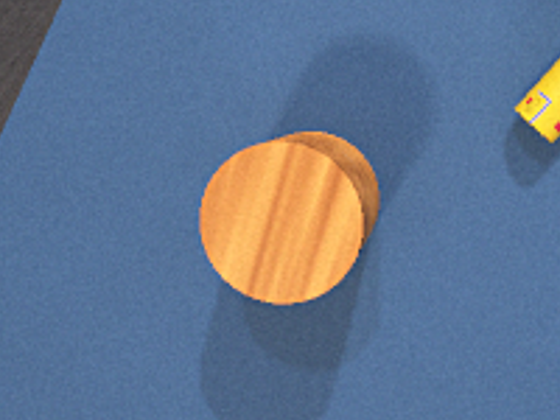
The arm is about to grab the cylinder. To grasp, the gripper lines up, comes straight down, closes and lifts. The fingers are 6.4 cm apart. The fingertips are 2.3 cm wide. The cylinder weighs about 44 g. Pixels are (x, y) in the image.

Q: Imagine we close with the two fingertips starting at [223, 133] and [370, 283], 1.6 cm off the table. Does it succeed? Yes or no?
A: Yes
